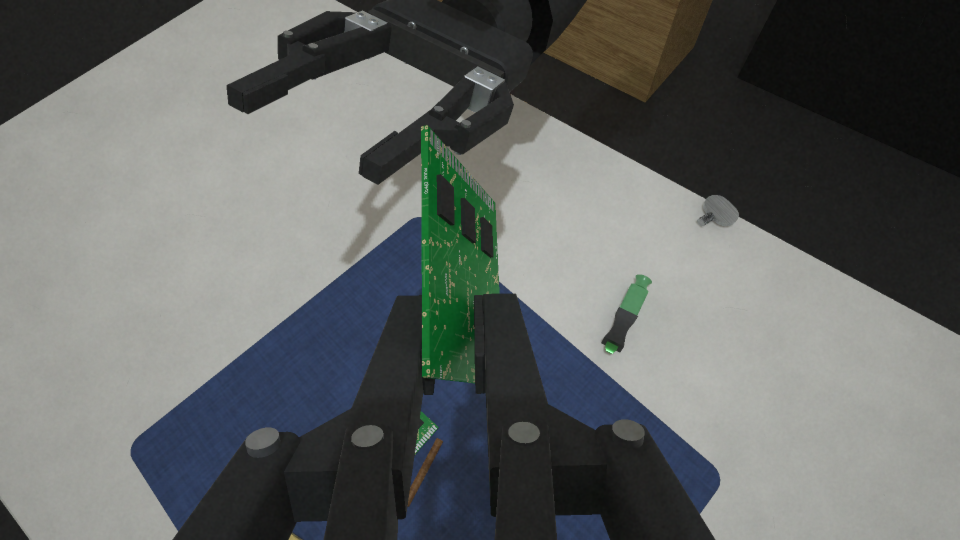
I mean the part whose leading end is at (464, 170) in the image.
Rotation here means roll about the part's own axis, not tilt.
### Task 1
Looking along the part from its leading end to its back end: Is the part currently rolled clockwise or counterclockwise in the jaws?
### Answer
Clockwise
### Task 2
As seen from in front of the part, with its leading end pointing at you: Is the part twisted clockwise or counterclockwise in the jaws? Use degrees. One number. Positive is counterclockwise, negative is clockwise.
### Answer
-20
